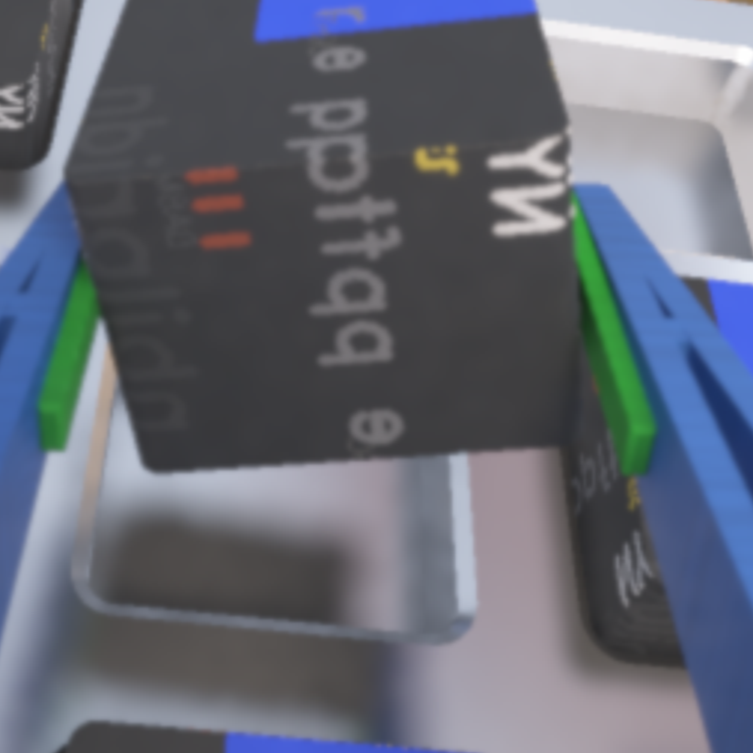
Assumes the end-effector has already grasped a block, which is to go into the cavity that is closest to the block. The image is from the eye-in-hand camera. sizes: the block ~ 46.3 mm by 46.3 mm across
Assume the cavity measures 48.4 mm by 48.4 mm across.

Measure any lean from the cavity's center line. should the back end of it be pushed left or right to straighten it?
right
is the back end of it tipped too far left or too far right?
left
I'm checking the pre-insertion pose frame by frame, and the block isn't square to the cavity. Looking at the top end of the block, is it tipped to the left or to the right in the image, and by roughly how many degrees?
To the left, about 20.9°
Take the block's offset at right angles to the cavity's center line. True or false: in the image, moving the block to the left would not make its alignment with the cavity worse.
True
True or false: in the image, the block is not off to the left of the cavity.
True
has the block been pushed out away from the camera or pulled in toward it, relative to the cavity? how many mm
pulled in toward the camera, 1 mm
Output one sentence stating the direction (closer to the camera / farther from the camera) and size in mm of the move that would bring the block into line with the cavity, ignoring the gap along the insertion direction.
Move it 1 mm farther from the camera.
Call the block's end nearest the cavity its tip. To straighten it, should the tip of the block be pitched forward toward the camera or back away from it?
The tip should be pitched back away from the camera.
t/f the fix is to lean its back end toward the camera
true
